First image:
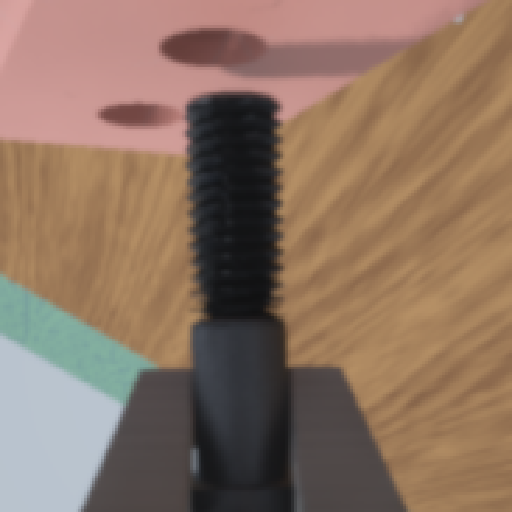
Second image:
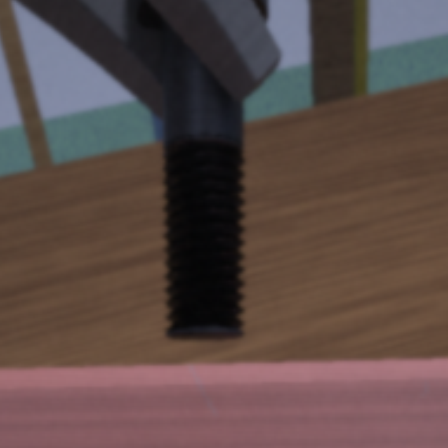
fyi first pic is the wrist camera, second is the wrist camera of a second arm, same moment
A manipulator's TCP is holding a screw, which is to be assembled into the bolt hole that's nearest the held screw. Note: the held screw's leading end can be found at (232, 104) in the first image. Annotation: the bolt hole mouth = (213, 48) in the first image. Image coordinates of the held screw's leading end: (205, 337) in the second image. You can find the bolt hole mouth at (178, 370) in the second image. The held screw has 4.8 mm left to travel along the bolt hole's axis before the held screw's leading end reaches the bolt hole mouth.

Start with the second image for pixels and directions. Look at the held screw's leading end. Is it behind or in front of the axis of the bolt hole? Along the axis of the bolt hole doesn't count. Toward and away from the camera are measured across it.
behind

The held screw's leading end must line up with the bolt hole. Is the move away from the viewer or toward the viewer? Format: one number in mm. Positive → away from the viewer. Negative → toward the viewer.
-3.8
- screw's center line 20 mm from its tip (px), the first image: (237, 271)
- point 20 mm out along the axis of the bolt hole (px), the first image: (217, 223)
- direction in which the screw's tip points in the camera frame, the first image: [-0.03, -1.00, -0.01]
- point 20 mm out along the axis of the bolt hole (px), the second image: (174, 225)
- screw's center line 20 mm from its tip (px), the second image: (204, 196)
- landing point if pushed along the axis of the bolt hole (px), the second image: (205, 371)
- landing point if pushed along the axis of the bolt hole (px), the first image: (231, 64)
